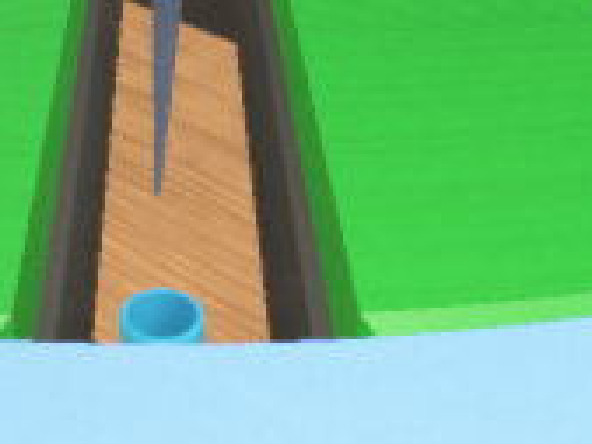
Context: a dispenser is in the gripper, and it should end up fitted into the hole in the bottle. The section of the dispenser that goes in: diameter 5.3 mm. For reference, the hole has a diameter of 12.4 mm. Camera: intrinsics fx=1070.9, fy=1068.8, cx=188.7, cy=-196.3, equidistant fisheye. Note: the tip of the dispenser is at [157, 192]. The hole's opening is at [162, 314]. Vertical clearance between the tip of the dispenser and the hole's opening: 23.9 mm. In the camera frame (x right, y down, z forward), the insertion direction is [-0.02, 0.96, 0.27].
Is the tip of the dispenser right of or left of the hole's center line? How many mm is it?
0.8 mm left

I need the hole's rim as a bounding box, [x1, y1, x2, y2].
[126, 291, 197, 337]

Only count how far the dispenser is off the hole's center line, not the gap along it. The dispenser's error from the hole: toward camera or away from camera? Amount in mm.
Away from camera, 4.7 mm.

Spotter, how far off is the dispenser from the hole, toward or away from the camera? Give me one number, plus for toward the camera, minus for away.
-4.7 mm

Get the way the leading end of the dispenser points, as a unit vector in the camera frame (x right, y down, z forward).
[-0.05, 0.96, 0.26]

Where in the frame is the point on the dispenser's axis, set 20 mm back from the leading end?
[162, 91]

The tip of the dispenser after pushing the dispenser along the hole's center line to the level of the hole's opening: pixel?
[157, 296]

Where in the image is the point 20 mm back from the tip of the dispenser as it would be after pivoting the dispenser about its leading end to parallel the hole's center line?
[157, 91]
